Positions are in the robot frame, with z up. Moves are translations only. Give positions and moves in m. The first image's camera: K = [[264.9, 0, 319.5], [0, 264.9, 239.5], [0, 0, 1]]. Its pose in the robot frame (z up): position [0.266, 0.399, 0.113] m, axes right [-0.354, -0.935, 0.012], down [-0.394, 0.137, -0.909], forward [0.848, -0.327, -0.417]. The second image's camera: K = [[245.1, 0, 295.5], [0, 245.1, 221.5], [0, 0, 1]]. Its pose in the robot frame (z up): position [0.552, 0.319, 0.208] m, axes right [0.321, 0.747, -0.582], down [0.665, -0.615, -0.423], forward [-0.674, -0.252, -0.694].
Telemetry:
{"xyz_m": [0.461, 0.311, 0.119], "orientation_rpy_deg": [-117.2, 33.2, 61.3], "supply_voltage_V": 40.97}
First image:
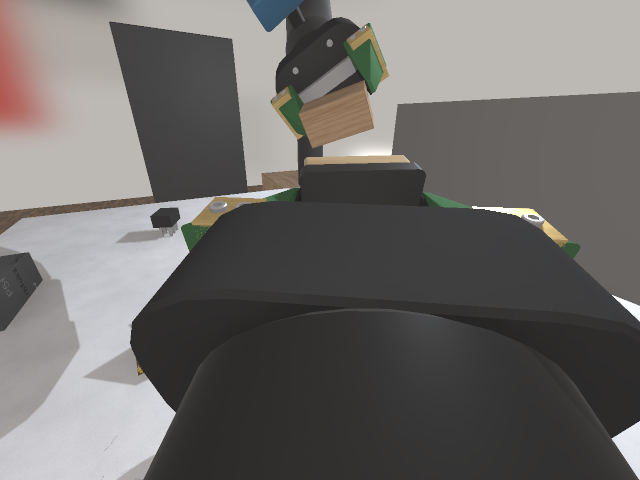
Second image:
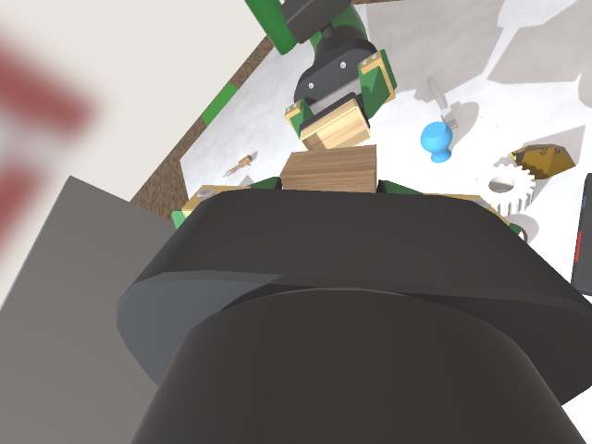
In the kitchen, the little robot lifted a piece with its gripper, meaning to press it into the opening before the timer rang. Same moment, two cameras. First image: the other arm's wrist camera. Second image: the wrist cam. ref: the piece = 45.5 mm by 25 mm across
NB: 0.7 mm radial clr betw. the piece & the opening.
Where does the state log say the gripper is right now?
[0.461, 0.311, 0.119]

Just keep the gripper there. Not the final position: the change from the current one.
[0.000, 0.000, 0.000]
